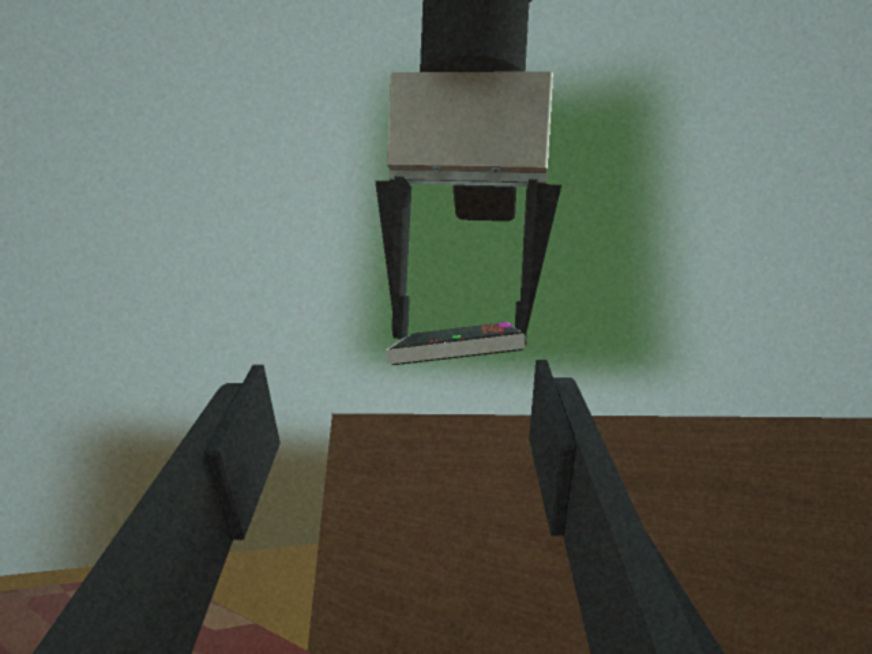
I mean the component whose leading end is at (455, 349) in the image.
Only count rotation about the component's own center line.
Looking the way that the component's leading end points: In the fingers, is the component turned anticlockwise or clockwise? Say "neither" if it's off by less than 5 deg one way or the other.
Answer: Clockwise

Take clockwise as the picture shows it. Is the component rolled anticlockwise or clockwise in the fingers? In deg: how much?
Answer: 10 deg anticlockwise
